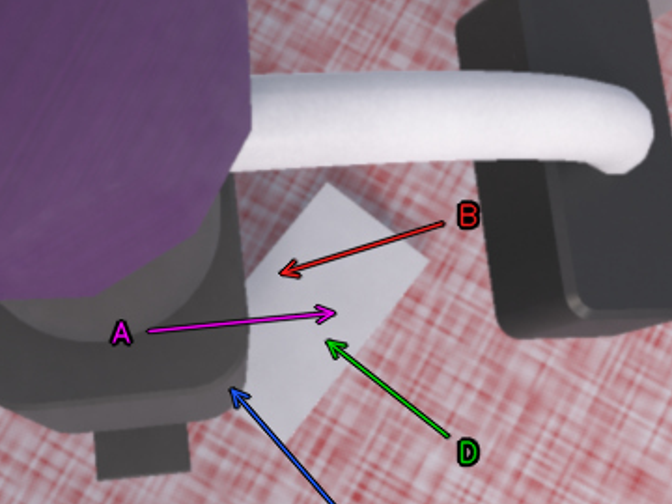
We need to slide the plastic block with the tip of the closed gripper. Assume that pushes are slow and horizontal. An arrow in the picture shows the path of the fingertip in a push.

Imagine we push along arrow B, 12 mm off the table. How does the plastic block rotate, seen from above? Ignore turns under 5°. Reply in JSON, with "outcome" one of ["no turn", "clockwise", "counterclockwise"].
{"outcome": "counterclockwise"}
